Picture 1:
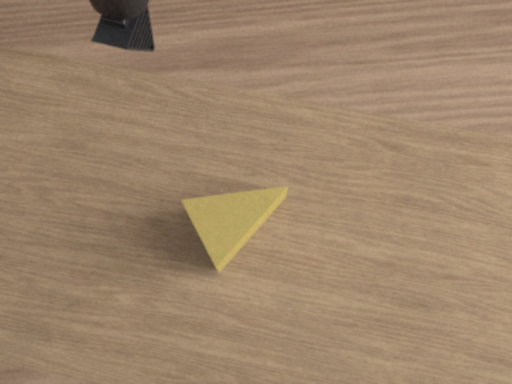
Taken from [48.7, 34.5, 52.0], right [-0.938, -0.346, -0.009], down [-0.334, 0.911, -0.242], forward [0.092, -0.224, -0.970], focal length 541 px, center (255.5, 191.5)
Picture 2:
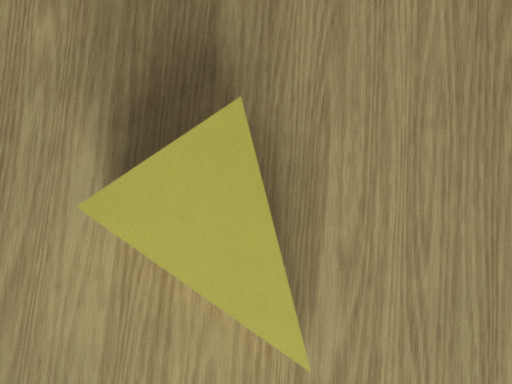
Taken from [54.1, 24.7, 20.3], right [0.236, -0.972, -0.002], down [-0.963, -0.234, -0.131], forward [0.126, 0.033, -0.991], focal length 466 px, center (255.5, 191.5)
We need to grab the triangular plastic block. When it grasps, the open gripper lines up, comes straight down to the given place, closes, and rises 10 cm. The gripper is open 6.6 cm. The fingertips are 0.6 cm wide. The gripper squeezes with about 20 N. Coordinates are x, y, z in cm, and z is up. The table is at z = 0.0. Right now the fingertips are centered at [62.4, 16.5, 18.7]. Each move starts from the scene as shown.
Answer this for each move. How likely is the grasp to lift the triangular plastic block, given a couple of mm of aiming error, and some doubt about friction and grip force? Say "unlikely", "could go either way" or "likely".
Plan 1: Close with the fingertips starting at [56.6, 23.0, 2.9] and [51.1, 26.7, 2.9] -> likely
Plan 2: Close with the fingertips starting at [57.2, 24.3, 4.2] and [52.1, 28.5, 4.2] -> could go either way
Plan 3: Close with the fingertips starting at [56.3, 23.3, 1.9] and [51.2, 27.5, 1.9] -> likely
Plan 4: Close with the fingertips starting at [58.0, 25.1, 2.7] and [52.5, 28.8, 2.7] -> likely
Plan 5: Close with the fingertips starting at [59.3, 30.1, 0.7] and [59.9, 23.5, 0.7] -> unlikely
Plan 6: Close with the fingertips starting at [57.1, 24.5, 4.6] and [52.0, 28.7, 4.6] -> unlikely
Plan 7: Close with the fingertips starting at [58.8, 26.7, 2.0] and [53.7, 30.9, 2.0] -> unlikely
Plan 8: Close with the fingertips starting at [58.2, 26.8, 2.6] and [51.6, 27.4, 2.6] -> unlikely
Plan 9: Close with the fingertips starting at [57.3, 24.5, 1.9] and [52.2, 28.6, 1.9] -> likely
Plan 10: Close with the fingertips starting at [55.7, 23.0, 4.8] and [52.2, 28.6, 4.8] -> unlikely
